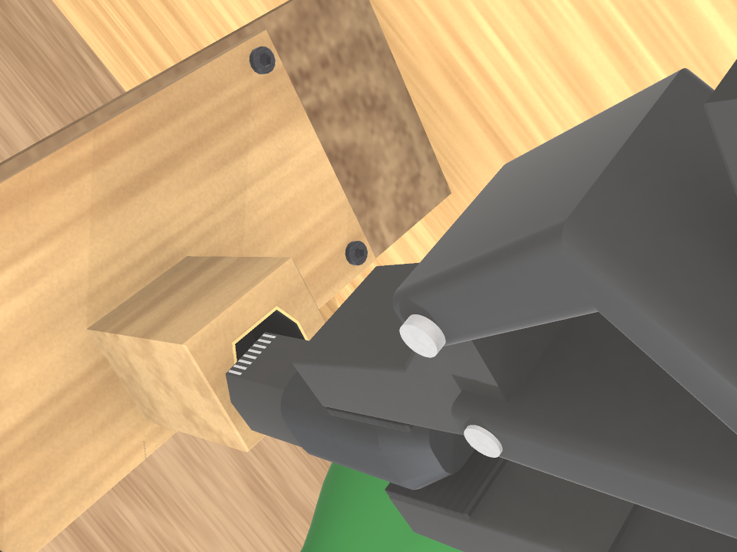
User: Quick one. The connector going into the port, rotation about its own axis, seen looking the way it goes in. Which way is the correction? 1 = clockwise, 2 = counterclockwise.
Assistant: 1

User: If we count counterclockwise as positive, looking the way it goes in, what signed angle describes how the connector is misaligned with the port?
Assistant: 7°

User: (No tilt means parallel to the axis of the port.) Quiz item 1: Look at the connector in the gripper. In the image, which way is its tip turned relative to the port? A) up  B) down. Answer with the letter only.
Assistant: A

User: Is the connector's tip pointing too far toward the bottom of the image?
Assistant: No

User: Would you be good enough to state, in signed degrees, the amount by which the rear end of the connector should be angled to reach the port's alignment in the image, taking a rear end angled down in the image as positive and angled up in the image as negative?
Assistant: -2°

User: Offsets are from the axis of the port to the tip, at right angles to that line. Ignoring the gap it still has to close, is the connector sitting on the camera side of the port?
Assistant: Yes

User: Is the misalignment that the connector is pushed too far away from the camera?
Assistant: No

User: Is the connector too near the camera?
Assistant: Yes

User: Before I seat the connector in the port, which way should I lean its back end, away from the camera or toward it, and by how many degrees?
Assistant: Toward the camera, by 3 degrees.

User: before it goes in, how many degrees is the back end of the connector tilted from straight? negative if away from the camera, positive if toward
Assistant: -3°

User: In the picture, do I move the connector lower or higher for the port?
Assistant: Move it higher in the picture.

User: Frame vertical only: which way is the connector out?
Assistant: Toward the bottom

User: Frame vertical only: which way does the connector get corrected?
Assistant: Toward the top
